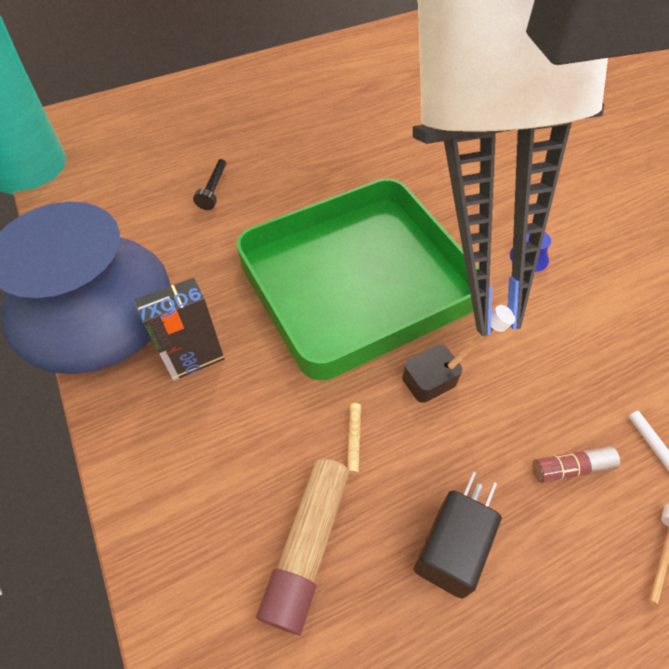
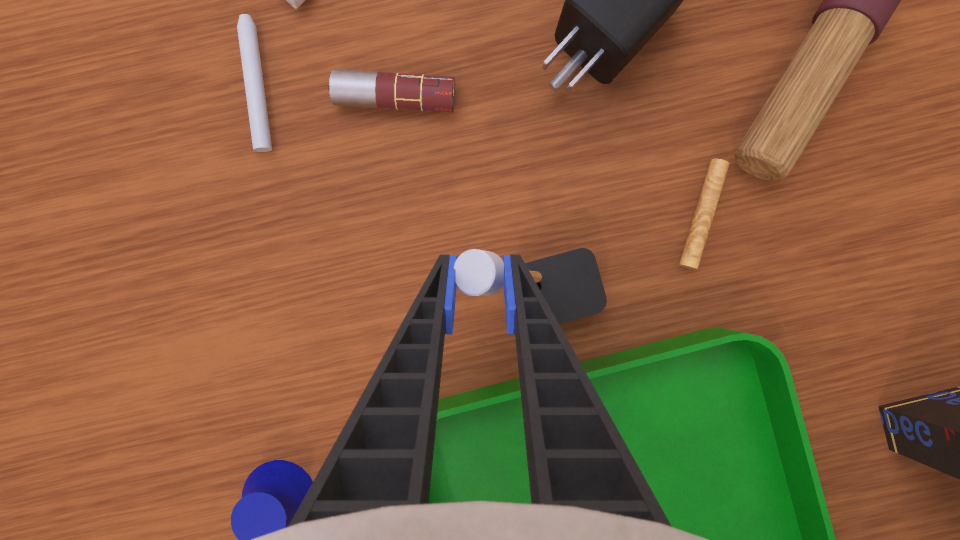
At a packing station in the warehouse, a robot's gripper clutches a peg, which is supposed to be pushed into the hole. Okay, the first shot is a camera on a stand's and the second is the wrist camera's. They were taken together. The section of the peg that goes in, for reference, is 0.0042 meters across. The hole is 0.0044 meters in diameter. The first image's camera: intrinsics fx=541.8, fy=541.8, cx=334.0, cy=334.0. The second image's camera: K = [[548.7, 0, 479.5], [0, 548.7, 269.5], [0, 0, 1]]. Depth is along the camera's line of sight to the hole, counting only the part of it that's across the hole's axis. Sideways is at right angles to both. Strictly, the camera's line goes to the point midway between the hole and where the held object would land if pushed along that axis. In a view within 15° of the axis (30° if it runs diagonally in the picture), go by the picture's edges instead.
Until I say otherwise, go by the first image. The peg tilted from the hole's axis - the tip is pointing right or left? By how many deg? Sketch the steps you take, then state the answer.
Tip at (450, 366)
50 mm back along its center line: (497, 321)
If it were straight, that would be at (466, 323)
The difference has a component of 29.7 px right
At about 1.76 px/mm, that's 29.7 / 1.76 = 16.9 mm
Its back end leans asin(16.9 / 50) = 20° that way, so its tip points left
So: 20° left

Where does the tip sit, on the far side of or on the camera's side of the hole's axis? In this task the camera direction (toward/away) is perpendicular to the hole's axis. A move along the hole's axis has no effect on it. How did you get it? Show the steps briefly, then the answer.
Tip at (450, 366), hole at (447, 364)
Gap along the axis ≈ 4.7 mm
Pushed straight in, it lands at (449, 369)
Its miss has a component of 3.8 px towards the camera
Scale that way ≈ 1.27 px/mm
Offset = 3.8 / 1.27 = 3.0 mm
So: Camera's side

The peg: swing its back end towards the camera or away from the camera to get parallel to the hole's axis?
Towards

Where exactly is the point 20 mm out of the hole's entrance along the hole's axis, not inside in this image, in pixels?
(452, 349)

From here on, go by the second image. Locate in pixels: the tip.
(536, 276)

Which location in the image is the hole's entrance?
(535, 286)

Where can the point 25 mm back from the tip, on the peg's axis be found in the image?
(513, 275)

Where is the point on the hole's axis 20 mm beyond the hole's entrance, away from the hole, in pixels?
(541, 287)

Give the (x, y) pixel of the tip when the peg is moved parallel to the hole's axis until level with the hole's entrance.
(535, 276)

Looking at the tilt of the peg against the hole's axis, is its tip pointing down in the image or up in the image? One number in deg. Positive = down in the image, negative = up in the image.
1

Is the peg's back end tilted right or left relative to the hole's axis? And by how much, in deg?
24° left
